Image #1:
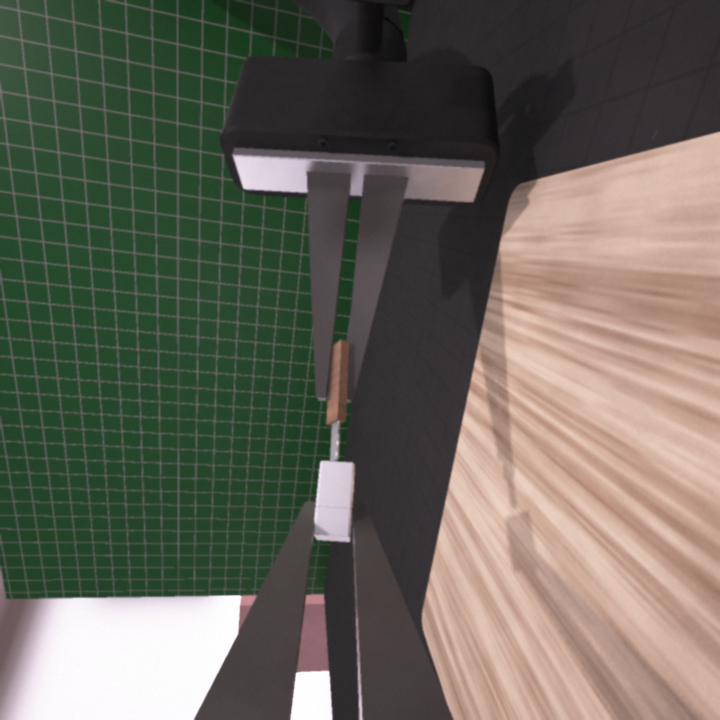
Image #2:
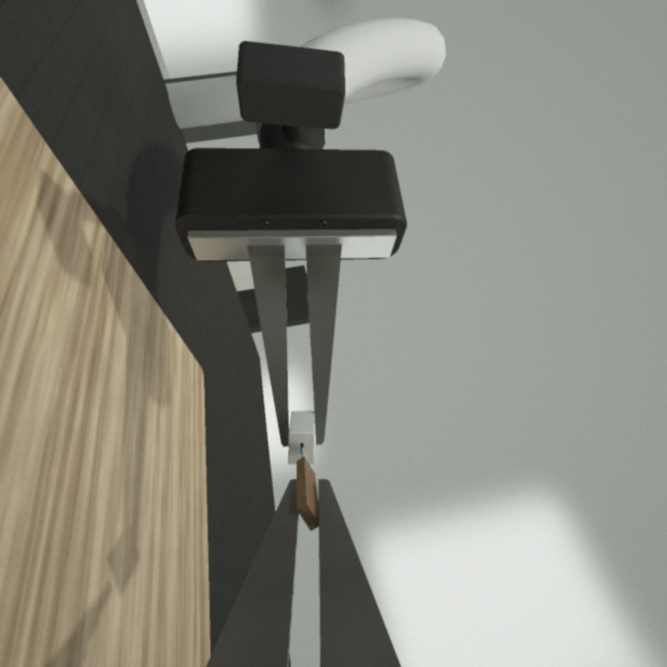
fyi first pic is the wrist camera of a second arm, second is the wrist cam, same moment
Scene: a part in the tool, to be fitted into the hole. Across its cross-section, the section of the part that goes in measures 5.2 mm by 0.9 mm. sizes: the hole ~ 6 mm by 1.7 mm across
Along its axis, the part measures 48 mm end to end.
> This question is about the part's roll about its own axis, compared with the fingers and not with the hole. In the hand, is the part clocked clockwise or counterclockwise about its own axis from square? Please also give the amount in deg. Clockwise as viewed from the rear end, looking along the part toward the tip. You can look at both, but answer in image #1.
31° counterclockwise
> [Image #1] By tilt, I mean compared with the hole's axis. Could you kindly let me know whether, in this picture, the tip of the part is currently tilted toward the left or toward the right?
The tip is tilted toward the right.
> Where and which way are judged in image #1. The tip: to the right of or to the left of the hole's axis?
Left
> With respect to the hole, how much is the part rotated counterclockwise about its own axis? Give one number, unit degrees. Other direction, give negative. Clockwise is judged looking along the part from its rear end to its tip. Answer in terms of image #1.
31
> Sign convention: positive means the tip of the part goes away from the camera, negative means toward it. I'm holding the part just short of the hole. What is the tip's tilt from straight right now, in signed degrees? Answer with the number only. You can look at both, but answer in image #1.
4
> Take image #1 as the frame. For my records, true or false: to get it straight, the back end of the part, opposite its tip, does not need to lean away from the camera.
False
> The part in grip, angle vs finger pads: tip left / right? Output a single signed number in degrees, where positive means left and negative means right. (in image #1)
-3
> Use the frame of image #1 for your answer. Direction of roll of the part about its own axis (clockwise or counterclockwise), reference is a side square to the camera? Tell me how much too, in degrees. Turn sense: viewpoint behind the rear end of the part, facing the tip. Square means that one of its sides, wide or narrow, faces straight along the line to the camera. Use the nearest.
Can't tell exactly from this view: probably between 18° counterclockwise and 52° counterclockwise. I'd look again from closer, or from another side.
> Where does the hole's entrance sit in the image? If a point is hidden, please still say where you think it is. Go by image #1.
[338, 467]
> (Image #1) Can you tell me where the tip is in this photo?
[334, 460]
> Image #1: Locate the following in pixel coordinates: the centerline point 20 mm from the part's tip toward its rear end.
[336, 408]
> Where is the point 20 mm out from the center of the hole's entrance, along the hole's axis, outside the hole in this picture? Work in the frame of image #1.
[342, 416]
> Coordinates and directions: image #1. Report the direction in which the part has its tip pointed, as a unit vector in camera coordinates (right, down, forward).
[-0.02, 0.91, -0.42]
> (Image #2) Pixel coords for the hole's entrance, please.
[301, 449]
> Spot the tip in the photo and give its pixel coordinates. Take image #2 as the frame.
[305, 452]
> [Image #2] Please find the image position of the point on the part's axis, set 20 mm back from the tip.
[306, 474]
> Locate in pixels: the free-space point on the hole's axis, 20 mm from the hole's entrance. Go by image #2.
[300, 474]
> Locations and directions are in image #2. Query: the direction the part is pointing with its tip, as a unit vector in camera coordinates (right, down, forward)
[-0.10, -0.14, 0.99]
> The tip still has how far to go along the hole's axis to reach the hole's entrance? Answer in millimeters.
2.6 mm
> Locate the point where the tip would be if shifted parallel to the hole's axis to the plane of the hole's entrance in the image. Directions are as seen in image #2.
[305, 449]
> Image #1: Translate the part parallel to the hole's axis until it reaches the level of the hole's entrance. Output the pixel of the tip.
[333, 467]
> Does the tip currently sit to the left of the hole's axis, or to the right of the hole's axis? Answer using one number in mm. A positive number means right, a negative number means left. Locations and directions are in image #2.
1.7
